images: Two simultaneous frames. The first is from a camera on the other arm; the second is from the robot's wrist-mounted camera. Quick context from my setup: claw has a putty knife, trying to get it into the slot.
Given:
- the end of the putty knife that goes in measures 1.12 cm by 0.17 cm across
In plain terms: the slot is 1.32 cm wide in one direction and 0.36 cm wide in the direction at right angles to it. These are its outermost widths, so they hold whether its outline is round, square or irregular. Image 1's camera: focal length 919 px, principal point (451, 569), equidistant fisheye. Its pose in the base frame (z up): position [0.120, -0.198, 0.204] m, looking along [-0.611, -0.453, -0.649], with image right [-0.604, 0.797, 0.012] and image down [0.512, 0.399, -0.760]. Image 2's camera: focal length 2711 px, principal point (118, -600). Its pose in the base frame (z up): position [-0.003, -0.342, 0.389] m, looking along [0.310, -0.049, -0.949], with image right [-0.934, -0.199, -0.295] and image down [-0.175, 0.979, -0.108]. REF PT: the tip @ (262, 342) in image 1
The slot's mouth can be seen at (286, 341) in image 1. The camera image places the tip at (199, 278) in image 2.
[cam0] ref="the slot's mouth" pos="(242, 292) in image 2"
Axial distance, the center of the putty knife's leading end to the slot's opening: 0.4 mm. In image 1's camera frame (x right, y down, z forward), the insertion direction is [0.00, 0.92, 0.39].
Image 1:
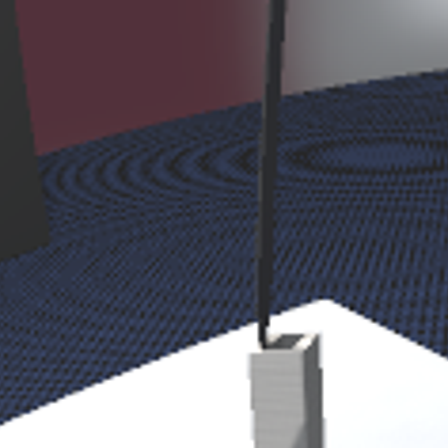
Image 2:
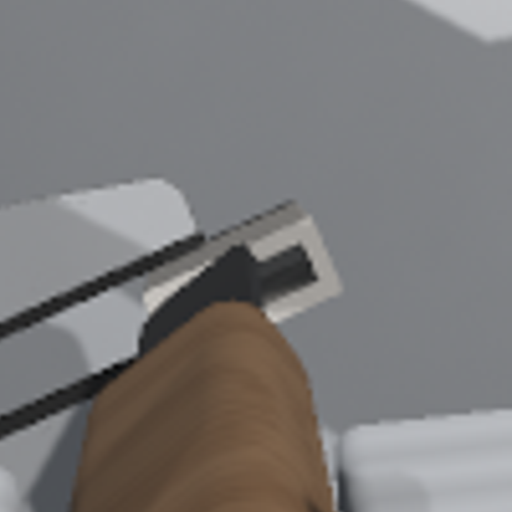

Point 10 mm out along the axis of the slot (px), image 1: (283, 265)
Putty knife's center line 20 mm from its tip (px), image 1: (266, 186)
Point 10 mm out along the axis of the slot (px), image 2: (244, 301)
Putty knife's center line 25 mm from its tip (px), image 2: (199, 326)
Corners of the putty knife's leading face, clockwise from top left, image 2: (161, 302), (231, 246), (237, 254), (166, 310)
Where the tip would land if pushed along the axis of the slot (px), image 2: (199, 278)
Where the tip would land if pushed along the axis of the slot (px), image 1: (262, 345)
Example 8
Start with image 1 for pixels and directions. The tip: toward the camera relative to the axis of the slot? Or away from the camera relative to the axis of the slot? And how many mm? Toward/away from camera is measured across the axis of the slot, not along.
2 mm toward
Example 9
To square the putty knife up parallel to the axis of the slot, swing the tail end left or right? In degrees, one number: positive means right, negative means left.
-4
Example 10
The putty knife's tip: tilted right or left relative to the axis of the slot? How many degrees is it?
4 degrees left
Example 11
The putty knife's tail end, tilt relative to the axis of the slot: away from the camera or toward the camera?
Toward
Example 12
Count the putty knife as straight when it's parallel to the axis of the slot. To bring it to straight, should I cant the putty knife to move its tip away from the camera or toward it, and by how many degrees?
Tip toward the camera, 3°
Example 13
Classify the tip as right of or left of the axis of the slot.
Left
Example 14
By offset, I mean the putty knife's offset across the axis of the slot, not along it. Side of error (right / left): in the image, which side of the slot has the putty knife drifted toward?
Left
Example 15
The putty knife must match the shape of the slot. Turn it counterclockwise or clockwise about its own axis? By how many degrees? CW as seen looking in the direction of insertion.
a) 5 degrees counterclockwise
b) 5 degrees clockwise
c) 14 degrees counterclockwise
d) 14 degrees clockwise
d
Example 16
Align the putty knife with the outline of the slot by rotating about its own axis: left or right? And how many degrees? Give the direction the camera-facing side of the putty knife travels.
14 degrees left
